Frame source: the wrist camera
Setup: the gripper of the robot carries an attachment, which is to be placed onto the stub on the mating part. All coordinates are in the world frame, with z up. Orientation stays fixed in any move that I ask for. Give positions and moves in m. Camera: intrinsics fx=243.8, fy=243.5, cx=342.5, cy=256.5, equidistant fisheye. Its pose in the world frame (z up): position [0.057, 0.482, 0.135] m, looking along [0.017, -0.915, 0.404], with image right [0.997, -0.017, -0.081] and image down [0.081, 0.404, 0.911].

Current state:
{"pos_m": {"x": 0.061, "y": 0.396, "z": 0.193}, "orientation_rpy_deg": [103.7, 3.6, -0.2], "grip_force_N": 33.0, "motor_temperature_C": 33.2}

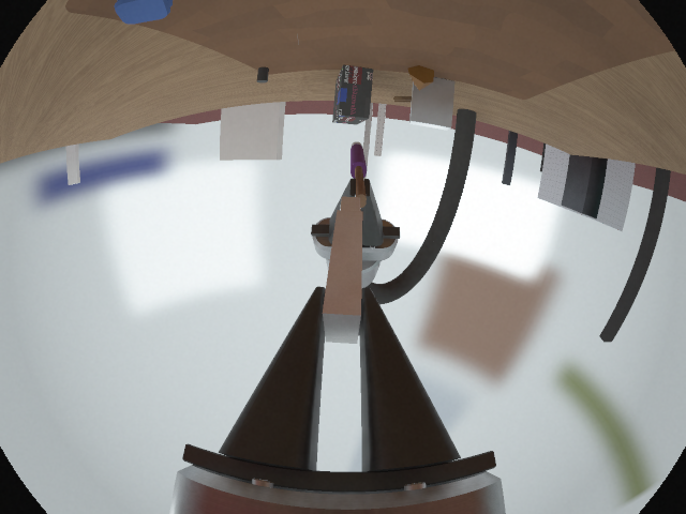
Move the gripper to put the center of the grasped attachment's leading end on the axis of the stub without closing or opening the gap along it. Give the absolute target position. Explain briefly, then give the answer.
Now at {"x": 0.061, "y": 0.396, "z": 0.193}
Move by {"x": 0.007, "y": 0.000, "z": -0.001}
x: 0.061 + 0.007 = 0.068
y: 0.396 + 0.000 = 0.396
z: 0.193 - 0.001 = 0.192
So: {"x": 0.068, "y": 0.396, "z": 0.192}

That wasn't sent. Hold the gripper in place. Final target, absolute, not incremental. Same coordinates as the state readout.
{"x": 0.061, "y": 0.396, "z": 0.193}

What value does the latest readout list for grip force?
33.0 N
